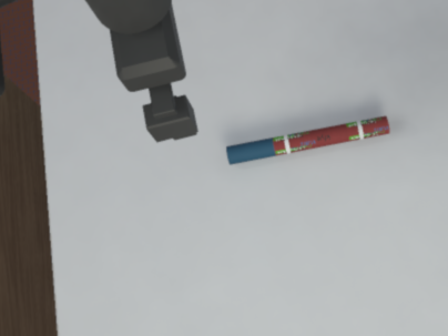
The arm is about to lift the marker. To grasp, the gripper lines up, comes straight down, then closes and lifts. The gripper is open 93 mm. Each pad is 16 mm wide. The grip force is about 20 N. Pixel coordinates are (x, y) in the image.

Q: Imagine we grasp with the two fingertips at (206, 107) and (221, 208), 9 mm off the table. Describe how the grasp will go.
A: The fingers miss it, and close on air.
